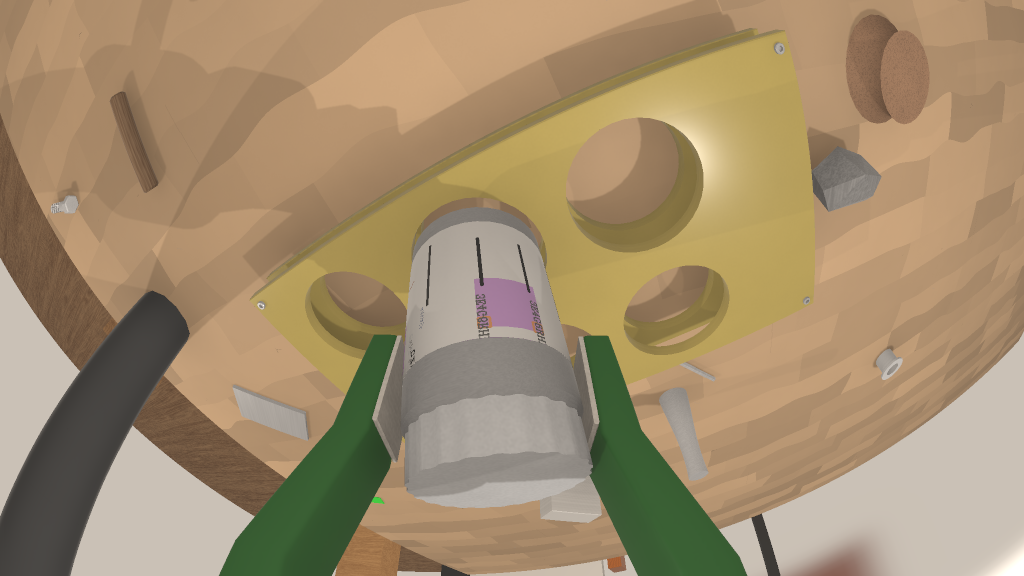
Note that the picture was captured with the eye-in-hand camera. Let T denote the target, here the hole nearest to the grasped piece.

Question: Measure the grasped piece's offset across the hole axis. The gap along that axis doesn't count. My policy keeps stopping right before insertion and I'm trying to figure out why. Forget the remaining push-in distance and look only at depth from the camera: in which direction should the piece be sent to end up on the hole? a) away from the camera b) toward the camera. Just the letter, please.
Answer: a
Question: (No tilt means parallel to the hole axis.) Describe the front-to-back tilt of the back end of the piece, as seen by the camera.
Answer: Leaning away from the camera
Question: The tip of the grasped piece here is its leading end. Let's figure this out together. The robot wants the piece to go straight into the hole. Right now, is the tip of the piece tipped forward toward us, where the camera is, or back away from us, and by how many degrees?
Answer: Forward toward us, 7 degrees.
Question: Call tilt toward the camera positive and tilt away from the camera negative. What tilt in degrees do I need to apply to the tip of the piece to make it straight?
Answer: -7°
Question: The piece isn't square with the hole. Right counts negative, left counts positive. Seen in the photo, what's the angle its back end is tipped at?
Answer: -9°
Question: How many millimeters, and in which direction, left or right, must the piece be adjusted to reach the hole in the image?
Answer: 1.0 mm, right
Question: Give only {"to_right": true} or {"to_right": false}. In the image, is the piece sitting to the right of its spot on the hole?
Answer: {"to_right": false}
